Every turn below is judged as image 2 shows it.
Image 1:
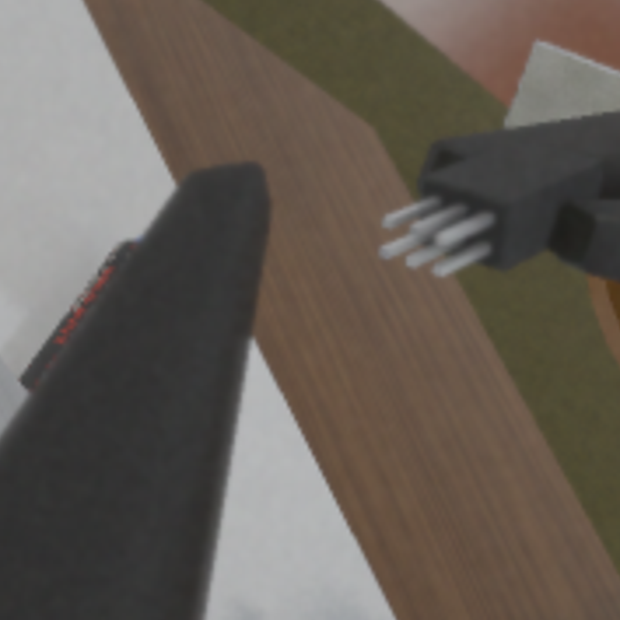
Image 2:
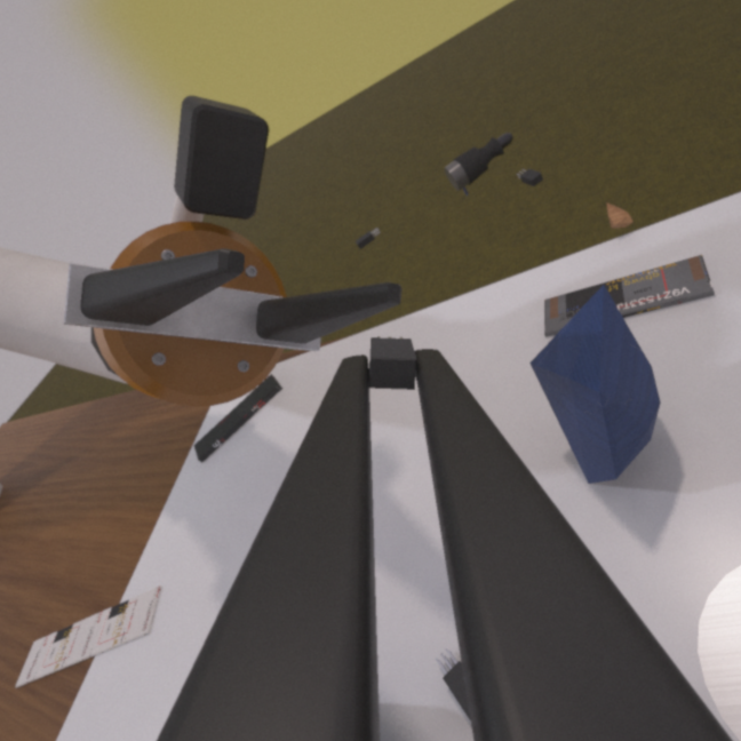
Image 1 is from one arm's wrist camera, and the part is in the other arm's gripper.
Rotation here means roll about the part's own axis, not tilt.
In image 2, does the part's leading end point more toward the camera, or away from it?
Away
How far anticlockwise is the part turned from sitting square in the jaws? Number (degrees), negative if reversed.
-8
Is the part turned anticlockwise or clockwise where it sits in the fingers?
Clockwise
